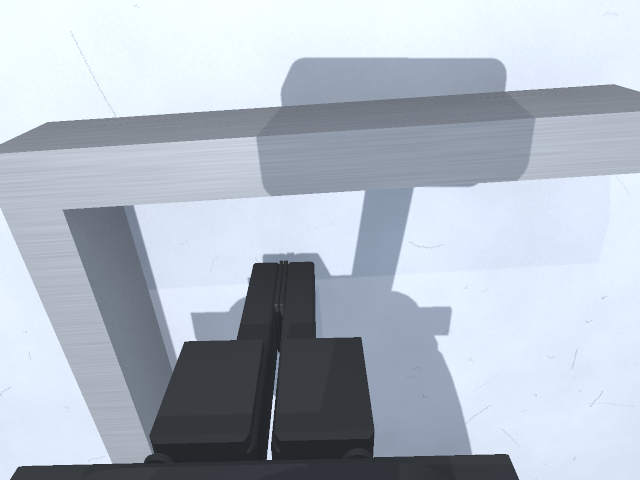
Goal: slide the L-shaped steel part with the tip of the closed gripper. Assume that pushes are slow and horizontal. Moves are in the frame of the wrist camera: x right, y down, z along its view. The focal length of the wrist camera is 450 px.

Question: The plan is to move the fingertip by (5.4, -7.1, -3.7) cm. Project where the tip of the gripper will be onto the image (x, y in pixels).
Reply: (496, 7)

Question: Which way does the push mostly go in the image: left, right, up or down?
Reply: up

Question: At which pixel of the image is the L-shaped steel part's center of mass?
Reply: (234, 230)

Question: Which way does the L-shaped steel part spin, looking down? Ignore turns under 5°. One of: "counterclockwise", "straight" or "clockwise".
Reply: counterclockwise
